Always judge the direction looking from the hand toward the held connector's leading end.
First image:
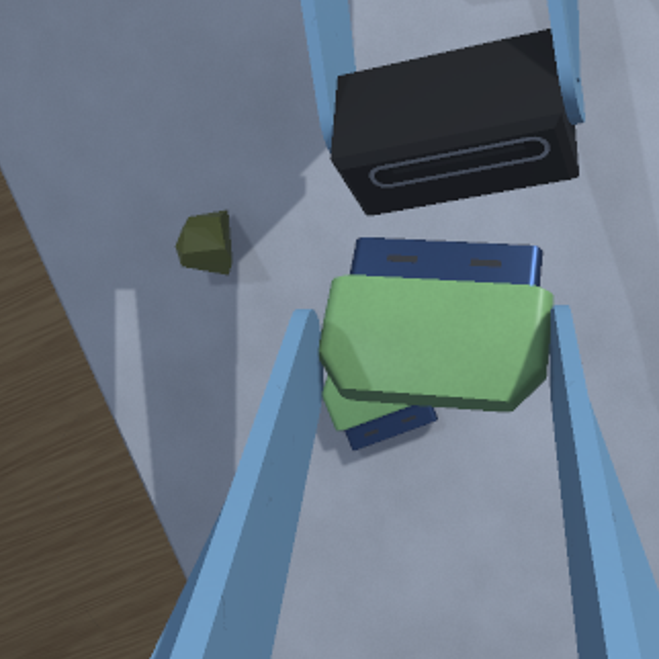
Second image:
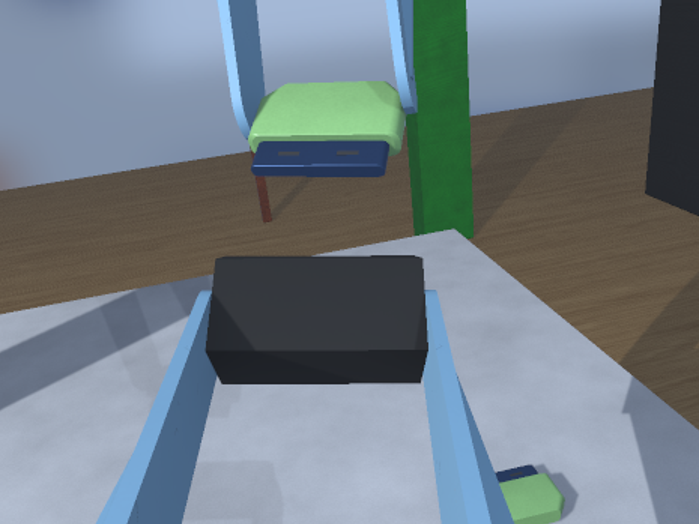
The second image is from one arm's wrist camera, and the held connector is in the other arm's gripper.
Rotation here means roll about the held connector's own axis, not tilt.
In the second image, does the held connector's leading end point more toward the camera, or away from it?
Toward

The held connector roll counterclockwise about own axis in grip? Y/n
Yes

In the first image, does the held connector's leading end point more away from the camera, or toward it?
Away

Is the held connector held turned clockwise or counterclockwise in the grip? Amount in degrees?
Counterclockwise, 6°
